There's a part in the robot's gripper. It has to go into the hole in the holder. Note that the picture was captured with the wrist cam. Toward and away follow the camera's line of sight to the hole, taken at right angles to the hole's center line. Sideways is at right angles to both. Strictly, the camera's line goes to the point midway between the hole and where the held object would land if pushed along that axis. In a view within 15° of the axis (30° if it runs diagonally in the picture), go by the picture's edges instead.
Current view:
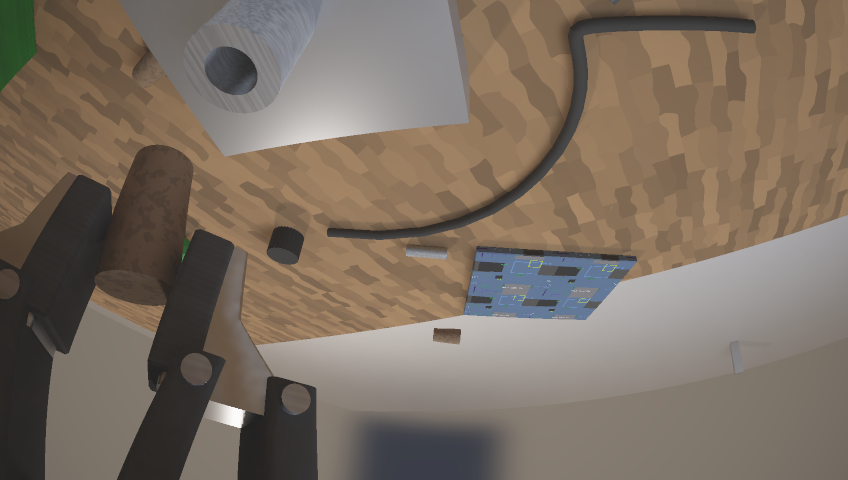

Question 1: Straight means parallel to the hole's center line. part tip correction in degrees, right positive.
12
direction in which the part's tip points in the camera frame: [-0.13, -0.87, 0.47]
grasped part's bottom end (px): (163, 166)
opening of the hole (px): (230, 71)
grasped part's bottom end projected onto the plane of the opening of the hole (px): (227, 69)
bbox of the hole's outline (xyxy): [204, 46, 257, 95]
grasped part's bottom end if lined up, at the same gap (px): (167, 169)
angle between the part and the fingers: 14 deg
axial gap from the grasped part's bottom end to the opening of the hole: 35 mm
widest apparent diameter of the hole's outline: 57 px
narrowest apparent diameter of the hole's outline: 44 px
